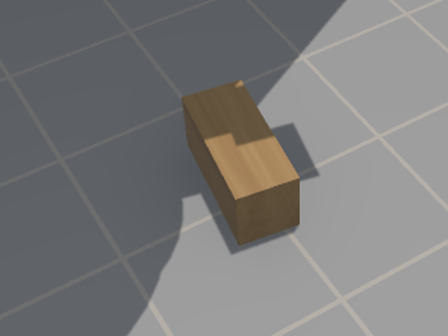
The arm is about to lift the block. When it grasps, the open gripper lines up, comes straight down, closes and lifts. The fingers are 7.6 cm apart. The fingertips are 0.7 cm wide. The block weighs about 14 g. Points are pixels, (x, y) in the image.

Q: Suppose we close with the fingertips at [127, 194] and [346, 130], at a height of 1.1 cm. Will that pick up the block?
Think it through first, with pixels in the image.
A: Way in: clear.
The fingers overlap it by 1.2 cm from their tips.
Width at the pads: 2.0 cm
Once gripped, the pads press on it head-on.
Weight: about 14 g
Center of mass: [239, 160], 0.1 cm horizontally from the middle of where it's gripped
The pads can hold that.
Answer: Yes
